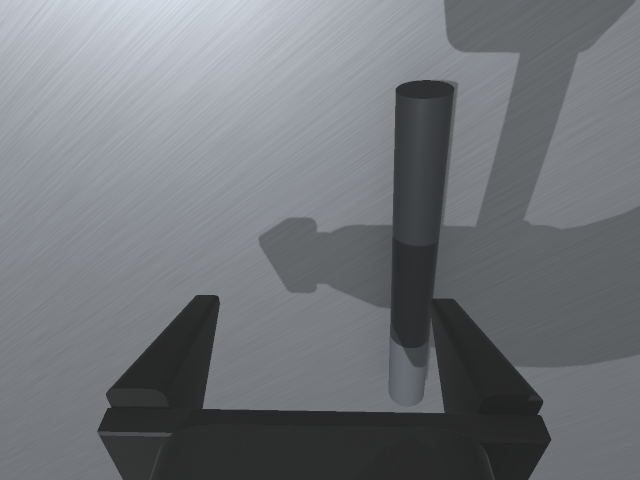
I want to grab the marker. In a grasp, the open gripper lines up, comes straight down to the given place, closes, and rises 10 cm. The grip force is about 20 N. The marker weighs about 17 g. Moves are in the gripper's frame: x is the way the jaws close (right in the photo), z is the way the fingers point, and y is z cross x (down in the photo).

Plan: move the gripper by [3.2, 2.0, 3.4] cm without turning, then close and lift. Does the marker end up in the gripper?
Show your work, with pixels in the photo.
Open fingertips: [327, 276] and [490, 279]
Their height above the table: 0.5 cm
Way in: clear.
The fingers overlap it by 1.1 cm from their tips.
Width at the pads: 1.5 cm
Once gripped, the pads press on it about 5° from head-on.
Weight: about 17 g
Center of mass: [413, 278], 0.2 cm horizontally from the middle of where it's gripped
The pads can hold that.
Answer: Yes.
